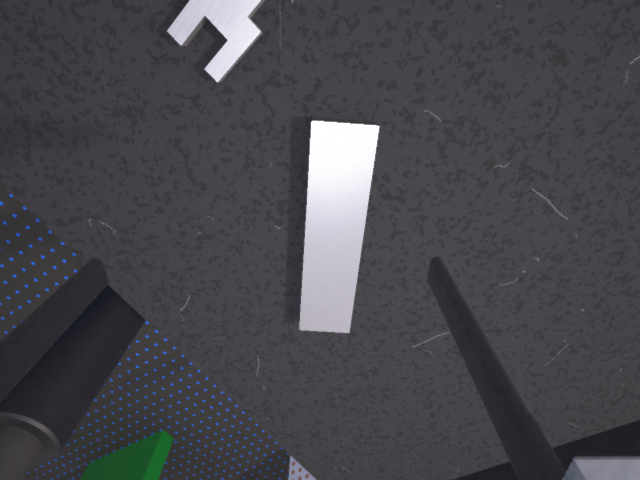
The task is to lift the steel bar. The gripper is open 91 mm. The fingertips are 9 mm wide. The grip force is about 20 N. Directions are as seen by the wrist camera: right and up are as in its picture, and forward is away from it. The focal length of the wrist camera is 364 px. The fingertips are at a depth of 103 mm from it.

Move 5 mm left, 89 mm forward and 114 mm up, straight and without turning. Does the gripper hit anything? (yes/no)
no

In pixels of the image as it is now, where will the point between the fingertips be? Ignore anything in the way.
[282, 39]

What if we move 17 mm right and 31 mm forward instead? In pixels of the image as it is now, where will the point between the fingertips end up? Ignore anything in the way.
[324, 262]

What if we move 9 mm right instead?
[298, 269]

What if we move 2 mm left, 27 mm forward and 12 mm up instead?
[273, 230]
